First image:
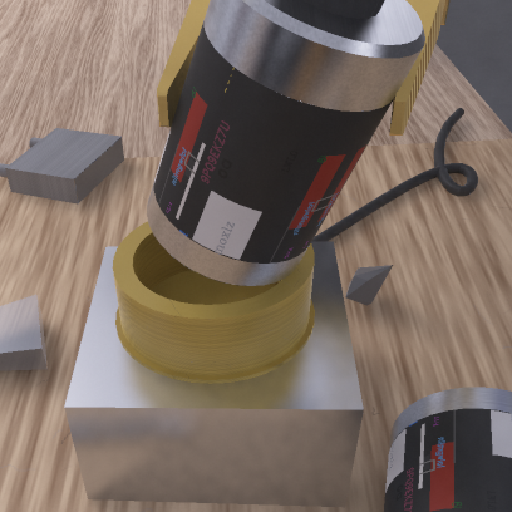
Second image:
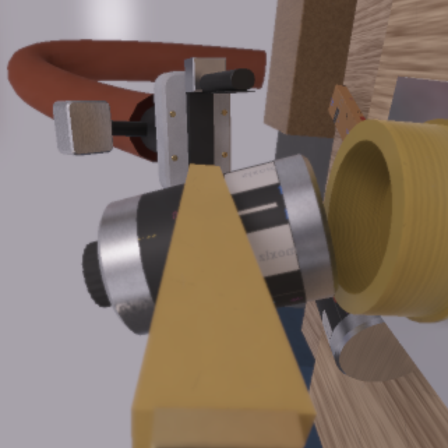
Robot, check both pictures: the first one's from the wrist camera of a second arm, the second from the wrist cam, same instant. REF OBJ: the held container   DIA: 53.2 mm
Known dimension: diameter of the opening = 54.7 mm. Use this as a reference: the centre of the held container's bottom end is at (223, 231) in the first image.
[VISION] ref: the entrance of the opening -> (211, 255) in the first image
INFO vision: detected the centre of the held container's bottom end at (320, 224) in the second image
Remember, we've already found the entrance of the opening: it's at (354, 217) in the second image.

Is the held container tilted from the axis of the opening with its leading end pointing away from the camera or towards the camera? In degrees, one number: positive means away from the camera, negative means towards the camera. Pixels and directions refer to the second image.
-13
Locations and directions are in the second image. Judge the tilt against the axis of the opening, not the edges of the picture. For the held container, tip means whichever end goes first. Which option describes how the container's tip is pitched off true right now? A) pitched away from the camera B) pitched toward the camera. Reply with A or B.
B
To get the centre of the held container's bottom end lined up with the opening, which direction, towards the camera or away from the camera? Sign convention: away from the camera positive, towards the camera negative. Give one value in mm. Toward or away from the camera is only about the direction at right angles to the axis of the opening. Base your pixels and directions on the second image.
-4
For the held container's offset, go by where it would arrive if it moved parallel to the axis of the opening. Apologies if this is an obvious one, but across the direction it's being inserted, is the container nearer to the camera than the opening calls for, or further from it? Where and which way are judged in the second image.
further
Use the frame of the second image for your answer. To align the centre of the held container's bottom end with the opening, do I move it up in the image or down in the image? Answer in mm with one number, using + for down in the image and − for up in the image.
-3
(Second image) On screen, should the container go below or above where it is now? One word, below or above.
above
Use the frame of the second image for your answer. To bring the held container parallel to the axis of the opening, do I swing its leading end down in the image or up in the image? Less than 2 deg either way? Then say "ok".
down
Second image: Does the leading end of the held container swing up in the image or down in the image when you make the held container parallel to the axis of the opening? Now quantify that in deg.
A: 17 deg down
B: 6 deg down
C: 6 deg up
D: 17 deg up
A
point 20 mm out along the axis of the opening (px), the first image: (210, 203)
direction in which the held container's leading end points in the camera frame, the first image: [-0.24, 0.60, 0.76]
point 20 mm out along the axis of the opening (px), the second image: (299, 214)
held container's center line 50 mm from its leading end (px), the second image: (190, 253)
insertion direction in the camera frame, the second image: [1.00, 0.06, 0.08]
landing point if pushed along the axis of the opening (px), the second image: (349, 225)
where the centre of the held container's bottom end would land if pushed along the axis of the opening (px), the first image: (223, 259)
